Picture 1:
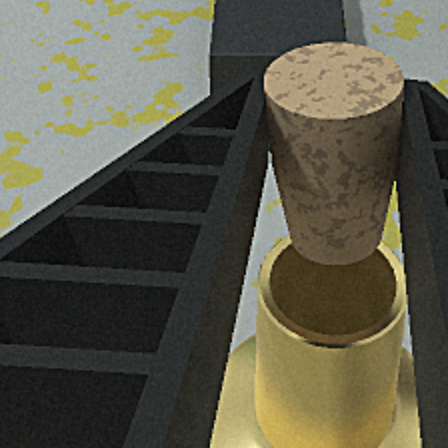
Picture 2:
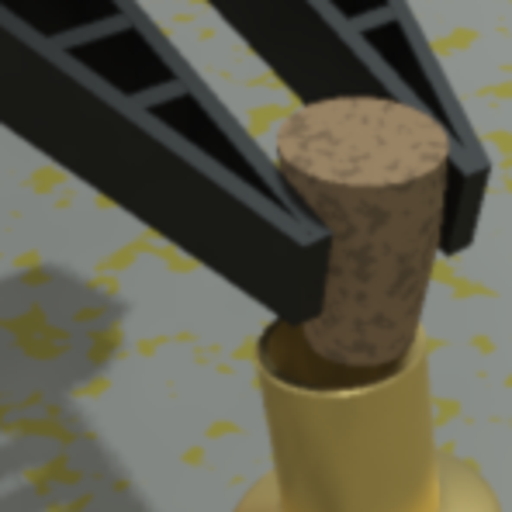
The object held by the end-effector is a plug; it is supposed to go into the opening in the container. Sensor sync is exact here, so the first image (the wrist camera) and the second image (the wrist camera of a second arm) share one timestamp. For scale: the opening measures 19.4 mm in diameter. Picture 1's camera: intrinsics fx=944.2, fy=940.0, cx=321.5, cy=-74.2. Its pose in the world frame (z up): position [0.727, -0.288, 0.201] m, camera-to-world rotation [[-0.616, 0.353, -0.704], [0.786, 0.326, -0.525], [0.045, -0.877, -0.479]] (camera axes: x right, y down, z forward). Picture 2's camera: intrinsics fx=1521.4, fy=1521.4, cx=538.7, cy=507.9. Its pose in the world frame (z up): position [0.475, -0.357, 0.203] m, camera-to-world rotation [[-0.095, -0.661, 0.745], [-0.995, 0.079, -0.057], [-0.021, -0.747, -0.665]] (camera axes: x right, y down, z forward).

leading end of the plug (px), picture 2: [360, 331]
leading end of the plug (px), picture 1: [336, 231]
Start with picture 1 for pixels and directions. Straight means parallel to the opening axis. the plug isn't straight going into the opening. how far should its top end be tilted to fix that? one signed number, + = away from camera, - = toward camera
-5°
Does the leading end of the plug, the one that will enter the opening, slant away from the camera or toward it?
toward
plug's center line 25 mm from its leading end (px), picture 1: [333, 95]
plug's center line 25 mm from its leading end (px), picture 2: [362, 162]
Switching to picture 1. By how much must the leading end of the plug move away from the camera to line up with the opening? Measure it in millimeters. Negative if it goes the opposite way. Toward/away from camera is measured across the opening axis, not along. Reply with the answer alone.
-5
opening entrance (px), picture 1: [333, 280]
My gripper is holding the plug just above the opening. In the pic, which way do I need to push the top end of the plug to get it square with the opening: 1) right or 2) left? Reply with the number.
1
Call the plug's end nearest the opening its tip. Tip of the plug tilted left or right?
Right
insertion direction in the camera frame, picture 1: [-0.04, 0.88, 0.48]
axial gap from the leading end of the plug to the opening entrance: 5 mm
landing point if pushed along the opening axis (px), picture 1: [334, 252]
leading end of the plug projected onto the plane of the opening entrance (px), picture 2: [364, 359]
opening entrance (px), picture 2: [340, 341]
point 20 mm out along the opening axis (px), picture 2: [323, 211]
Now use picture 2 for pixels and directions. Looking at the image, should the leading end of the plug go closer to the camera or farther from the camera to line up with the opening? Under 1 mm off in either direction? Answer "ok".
farther
